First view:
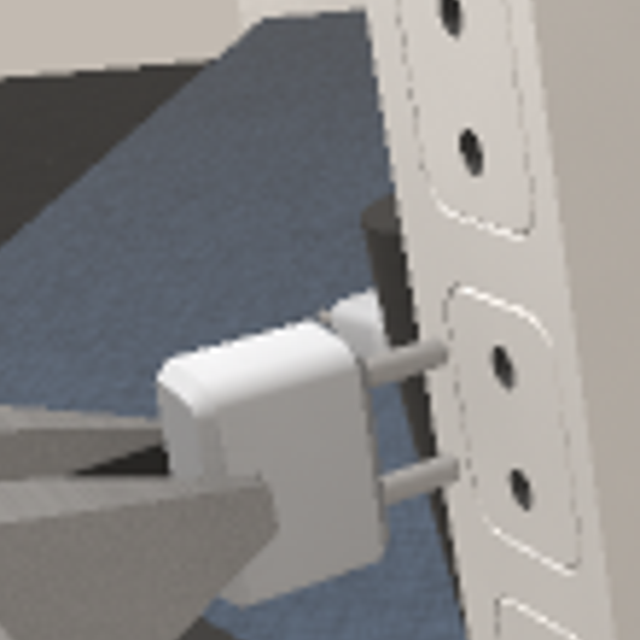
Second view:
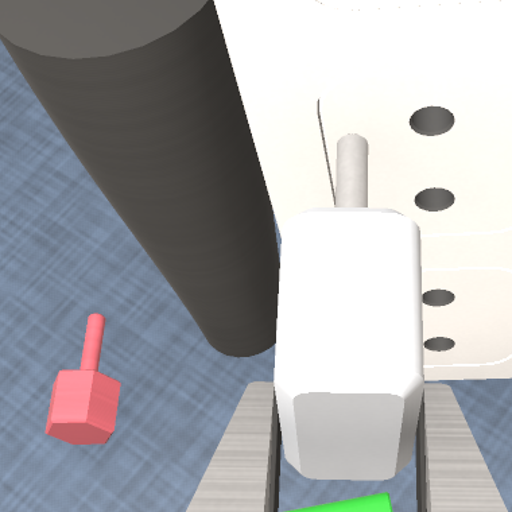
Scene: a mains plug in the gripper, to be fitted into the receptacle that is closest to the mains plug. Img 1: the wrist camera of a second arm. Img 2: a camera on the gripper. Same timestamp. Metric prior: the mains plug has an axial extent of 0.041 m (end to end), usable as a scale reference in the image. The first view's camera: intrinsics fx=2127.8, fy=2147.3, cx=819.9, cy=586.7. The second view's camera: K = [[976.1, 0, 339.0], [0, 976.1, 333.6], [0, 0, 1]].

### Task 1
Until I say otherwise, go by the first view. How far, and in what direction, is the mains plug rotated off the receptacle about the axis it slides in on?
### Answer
6 degrees clockwise
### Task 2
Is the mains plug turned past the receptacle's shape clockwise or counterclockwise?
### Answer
clockwise
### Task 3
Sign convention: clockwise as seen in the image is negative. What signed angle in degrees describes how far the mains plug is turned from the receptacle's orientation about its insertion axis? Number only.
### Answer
-6
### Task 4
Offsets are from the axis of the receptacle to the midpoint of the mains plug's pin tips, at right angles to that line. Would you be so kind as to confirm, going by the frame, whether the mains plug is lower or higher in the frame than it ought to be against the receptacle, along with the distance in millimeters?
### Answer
Higher, 6 mm
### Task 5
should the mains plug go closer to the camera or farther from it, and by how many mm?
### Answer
closer to the camera, 11 mm
